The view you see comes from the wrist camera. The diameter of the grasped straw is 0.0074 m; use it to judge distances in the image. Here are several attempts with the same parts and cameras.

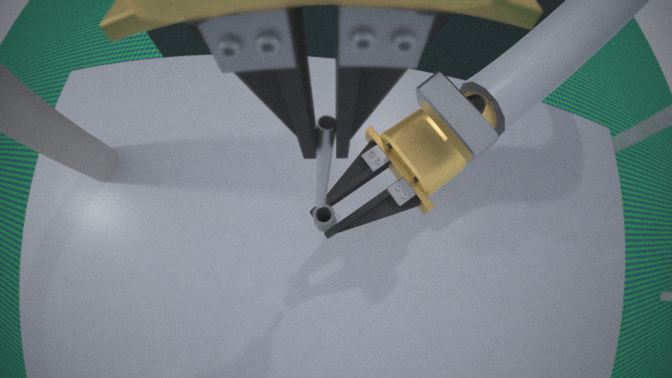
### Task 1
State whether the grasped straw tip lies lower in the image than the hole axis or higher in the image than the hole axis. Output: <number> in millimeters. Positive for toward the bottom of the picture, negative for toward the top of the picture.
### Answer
-2
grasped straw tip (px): [319, 202]

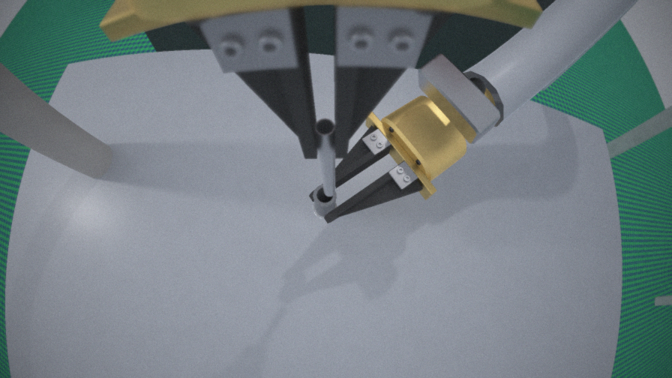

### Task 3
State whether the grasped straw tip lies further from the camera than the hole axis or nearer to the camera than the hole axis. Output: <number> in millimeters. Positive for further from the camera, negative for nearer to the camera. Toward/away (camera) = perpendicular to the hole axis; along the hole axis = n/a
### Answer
-3
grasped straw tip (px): [329, 190]

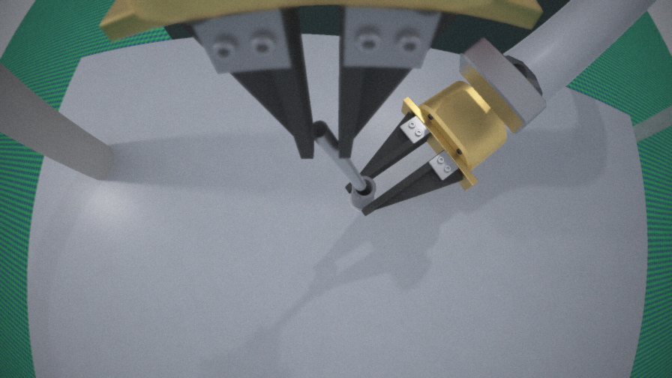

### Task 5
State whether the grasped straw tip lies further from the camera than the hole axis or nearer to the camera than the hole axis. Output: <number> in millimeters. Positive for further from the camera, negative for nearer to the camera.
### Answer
-1
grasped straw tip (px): [360, 185]

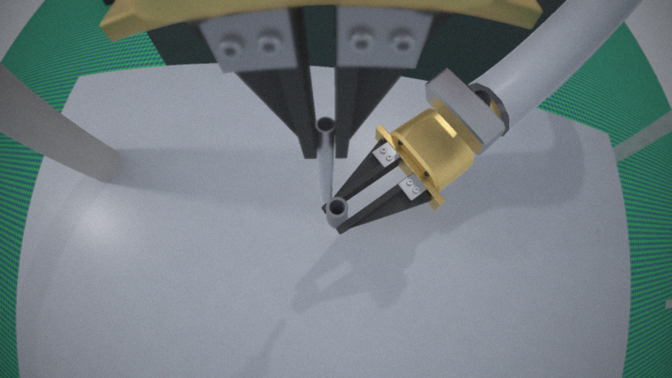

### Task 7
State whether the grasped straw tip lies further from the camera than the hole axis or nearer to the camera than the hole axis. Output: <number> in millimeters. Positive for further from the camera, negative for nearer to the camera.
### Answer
-2
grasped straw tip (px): [326, 197]

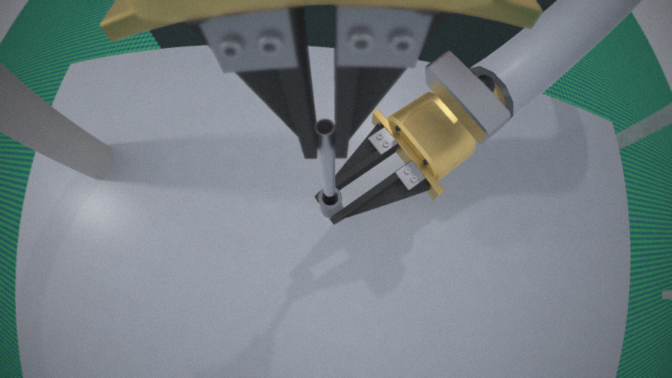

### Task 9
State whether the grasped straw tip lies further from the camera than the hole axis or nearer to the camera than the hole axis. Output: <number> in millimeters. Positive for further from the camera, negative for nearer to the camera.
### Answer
0
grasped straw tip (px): [329, 190]

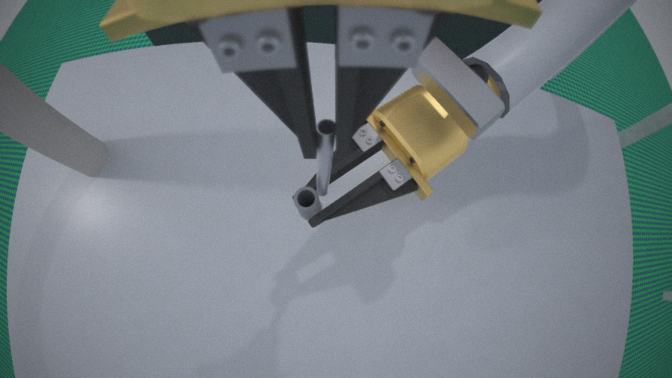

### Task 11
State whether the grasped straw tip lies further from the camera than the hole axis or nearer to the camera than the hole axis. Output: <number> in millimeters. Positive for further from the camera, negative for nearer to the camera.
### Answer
+2
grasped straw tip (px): [322, 190]

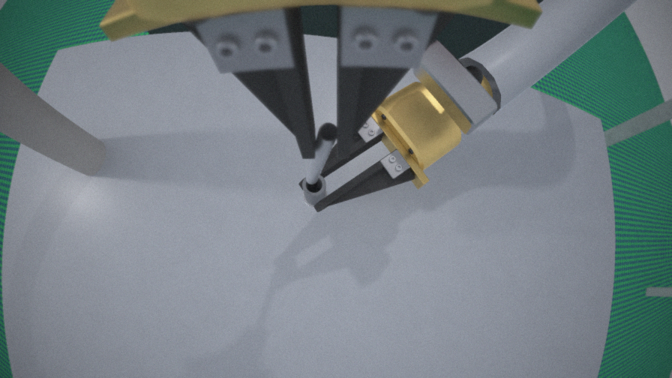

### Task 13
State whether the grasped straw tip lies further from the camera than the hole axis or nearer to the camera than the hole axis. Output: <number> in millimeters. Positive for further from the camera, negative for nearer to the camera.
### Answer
0
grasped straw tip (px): [311, 178]
